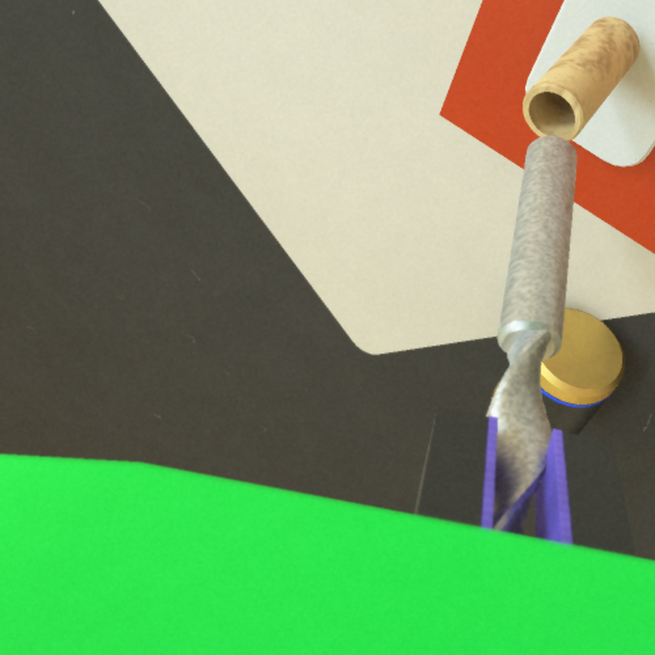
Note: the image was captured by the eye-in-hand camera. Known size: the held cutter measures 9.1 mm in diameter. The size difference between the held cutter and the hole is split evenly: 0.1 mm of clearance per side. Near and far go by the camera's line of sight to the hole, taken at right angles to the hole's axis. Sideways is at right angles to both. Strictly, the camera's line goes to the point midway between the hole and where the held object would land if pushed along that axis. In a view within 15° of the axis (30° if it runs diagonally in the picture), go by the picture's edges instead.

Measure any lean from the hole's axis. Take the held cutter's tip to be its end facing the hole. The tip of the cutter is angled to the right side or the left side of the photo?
It is angled to the left side.
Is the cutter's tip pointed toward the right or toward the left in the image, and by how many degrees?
Toward the left, 19°
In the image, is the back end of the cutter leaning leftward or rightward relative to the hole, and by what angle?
Rightward, 19°
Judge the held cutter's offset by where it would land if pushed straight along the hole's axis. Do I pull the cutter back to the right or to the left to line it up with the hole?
left
